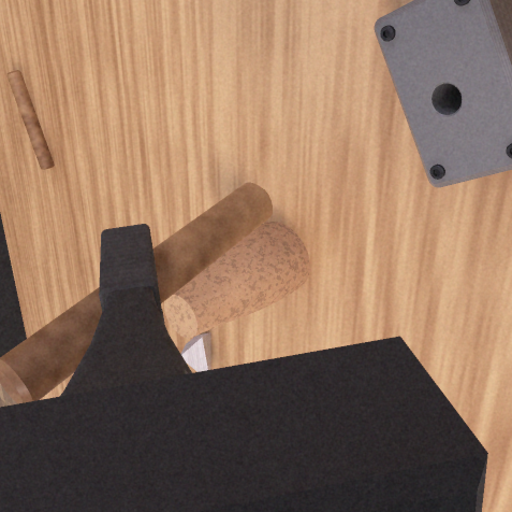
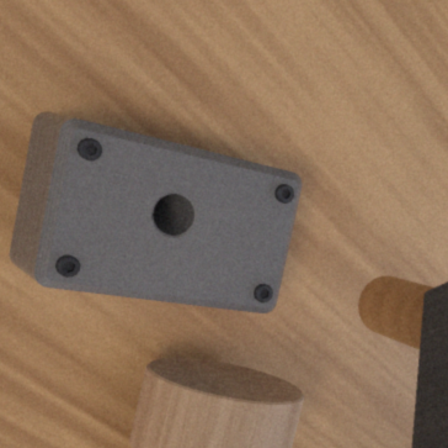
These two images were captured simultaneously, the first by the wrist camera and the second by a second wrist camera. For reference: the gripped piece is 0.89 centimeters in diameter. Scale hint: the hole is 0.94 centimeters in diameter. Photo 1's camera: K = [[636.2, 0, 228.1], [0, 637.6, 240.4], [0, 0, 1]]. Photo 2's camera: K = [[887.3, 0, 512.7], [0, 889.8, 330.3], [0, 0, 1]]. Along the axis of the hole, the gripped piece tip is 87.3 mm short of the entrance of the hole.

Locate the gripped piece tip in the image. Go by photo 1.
(259, 199)

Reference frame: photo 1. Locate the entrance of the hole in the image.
(445, 99)

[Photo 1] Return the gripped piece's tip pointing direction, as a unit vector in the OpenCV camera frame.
[0.65, -0.50, 0.57]

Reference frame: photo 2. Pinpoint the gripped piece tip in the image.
(382, 303)

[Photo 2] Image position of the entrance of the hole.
(174, 215)

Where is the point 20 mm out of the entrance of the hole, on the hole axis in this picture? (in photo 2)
(211, 229)

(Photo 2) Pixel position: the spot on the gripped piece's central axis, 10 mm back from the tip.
(412, 313)

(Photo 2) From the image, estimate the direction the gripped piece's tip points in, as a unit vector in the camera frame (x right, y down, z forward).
[-0.55, -0.17, 0.82]

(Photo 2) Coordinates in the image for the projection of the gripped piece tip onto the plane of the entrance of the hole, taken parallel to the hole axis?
(166, 215)

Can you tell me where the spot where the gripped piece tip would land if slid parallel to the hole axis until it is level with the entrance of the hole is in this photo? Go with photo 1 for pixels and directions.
(448, 104)

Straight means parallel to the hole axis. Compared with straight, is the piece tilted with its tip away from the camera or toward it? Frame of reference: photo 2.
It's tilted with its tip away from the camera.

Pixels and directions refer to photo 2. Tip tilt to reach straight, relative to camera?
9.2° toward the camera.

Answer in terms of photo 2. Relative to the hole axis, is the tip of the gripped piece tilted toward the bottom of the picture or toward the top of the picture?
Down

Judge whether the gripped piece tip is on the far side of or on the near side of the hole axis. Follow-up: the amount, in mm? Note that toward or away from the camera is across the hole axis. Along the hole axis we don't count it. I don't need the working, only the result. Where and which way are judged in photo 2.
2 mm to the near side
